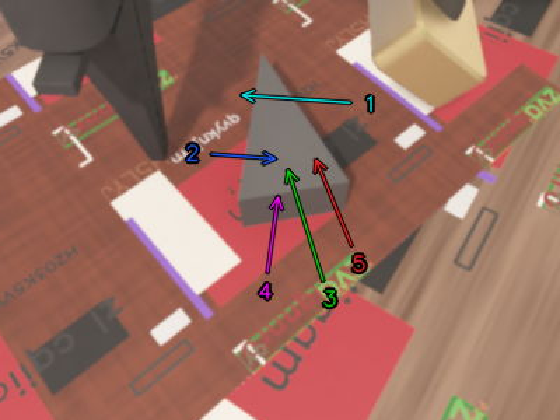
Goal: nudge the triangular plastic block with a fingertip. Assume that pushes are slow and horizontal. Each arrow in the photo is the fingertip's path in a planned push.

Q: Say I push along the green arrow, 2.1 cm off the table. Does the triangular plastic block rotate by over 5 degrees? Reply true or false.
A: false
